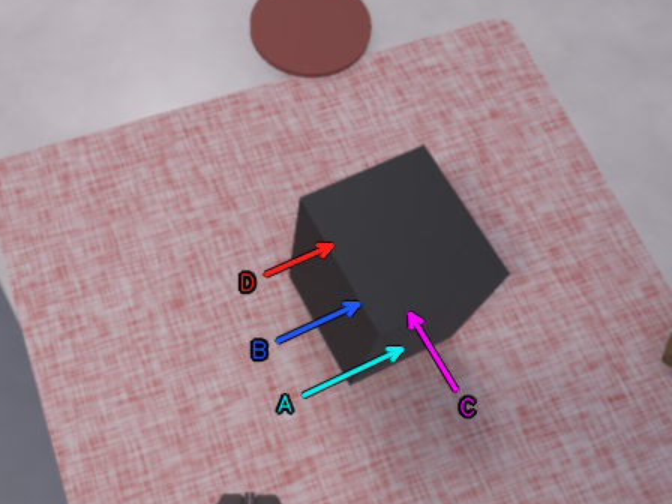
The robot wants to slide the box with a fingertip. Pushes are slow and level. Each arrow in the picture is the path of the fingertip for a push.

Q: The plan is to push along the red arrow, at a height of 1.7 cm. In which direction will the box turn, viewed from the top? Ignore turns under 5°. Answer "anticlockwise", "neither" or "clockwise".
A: clockwise
